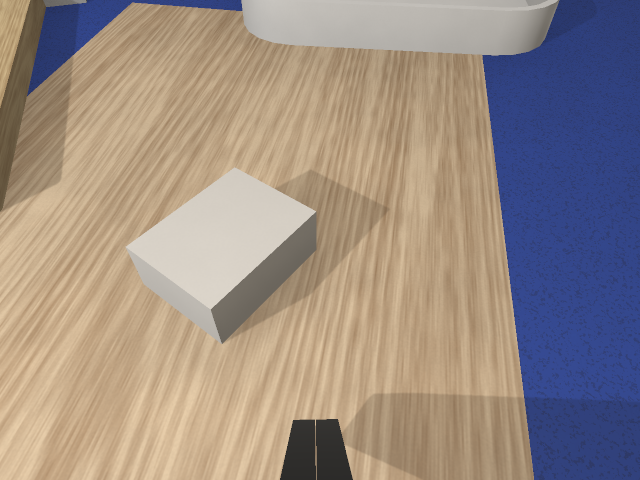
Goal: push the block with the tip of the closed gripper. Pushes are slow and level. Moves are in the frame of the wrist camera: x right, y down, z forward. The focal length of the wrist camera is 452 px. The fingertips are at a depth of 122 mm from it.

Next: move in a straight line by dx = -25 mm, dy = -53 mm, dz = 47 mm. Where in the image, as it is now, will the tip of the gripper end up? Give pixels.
(249, 238)

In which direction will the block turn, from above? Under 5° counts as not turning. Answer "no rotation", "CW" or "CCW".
CCW
